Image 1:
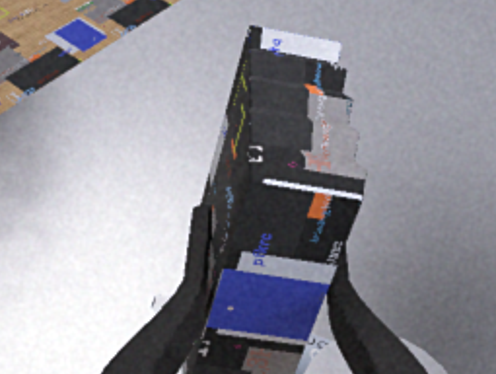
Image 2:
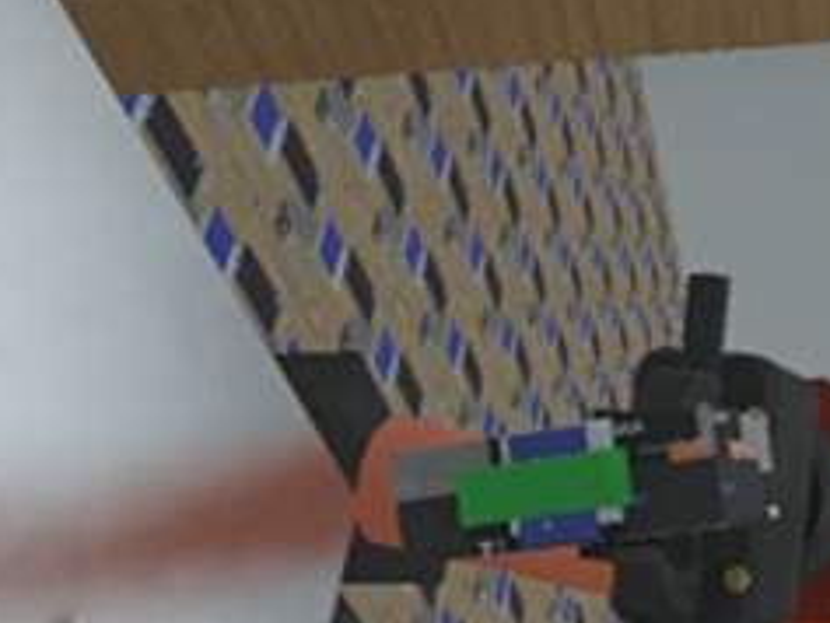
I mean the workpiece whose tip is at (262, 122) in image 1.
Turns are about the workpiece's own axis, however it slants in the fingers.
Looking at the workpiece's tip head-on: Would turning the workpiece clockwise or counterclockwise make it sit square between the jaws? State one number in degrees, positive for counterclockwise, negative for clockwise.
-13.5

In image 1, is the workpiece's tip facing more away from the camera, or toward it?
away

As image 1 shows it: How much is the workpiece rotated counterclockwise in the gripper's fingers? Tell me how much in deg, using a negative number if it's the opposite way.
-13.5

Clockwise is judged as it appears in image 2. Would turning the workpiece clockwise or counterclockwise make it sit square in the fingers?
clockwise
